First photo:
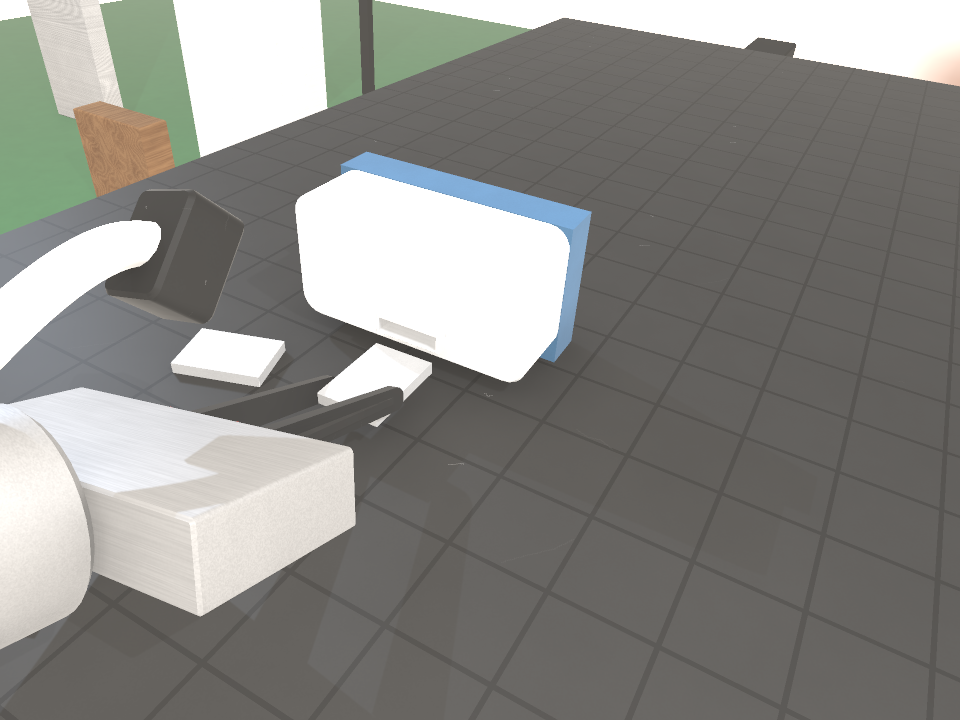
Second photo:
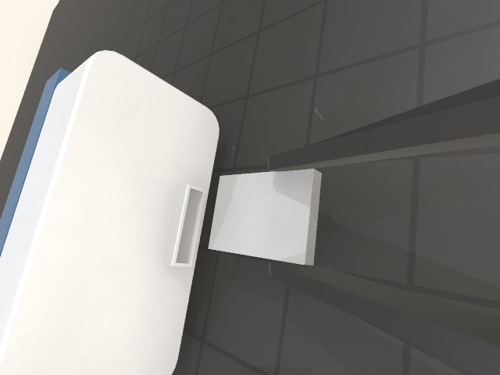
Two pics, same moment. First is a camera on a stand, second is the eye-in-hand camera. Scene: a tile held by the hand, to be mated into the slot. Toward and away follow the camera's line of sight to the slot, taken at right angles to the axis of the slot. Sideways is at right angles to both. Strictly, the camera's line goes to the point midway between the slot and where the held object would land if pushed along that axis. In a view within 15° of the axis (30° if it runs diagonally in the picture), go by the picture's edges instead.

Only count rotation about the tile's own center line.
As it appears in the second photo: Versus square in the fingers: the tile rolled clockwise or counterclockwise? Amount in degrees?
Clockwise, 13°

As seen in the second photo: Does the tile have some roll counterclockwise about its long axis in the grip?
No

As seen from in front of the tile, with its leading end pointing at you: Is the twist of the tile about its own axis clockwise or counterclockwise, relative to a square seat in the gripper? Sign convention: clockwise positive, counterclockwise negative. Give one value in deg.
-13
